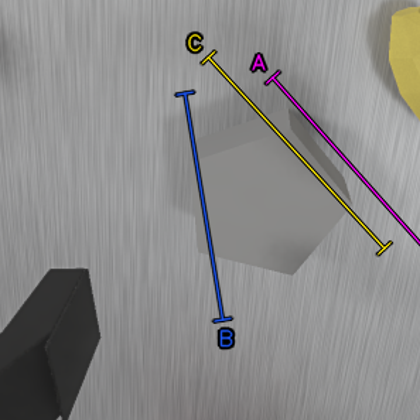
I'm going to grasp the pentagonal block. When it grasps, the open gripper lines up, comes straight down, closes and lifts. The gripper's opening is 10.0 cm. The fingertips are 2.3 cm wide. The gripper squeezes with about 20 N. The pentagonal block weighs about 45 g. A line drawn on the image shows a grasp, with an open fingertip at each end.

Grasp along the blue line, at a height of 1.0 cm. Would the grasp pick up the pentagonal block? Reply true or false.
true
